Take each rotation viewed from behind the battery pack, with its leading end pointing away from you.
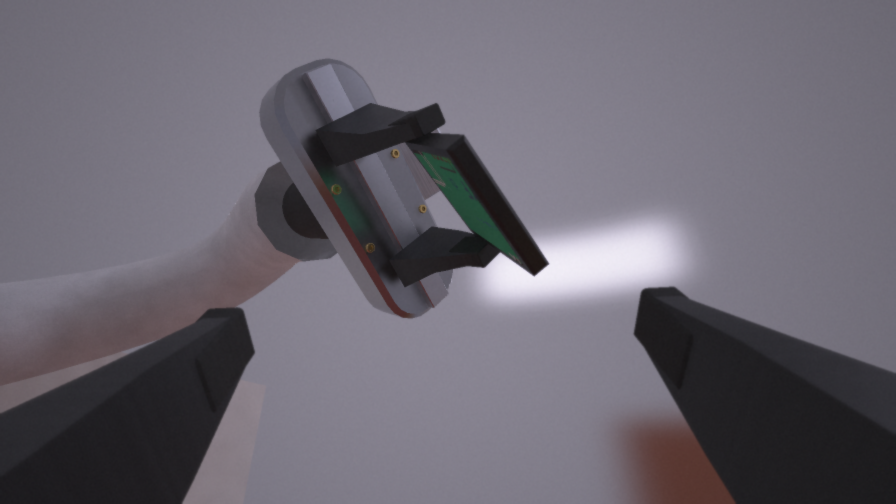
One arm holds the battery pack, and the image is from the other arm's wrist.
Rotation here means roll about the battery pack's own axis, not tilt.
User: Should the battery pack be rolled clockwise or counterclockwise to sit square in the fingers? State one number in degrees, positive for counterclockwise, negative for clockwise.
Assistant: 11.5
